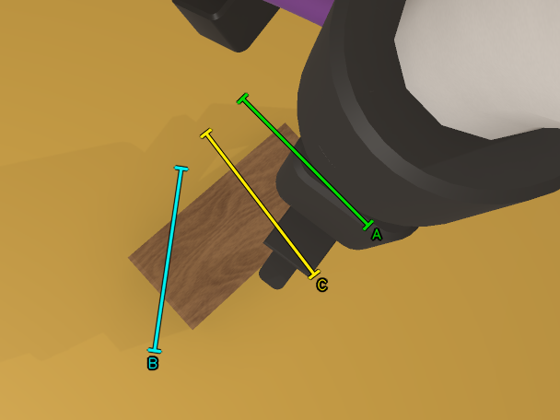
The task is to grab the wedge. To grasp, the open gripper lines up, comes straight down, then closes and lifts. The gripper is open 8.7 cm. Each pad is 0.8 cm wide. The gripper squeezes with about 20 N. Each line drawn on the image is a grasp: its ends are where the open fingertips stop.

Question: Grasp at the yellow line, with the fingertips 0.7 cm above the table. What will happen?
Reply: It's held firmly, and lifts cleanly.
